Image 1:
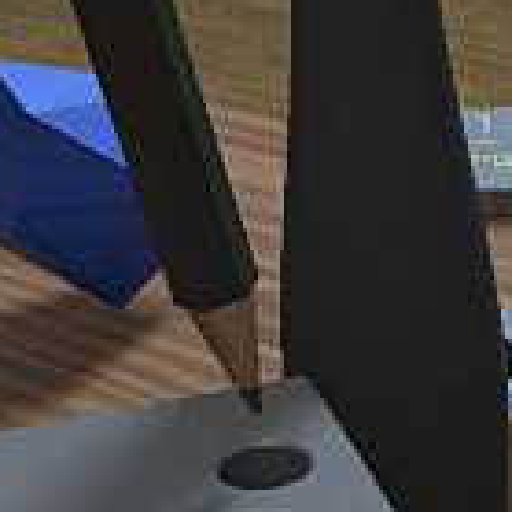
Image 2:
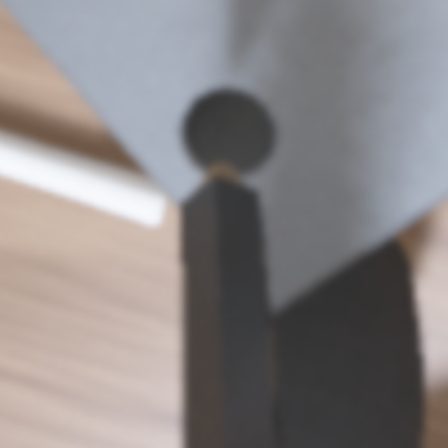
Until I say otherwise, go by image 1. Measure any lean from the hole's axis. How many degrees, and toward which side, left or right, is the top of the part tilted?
10 degrees, left
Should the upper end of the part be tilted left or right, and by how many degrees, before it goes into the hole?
Right, 10 degrees
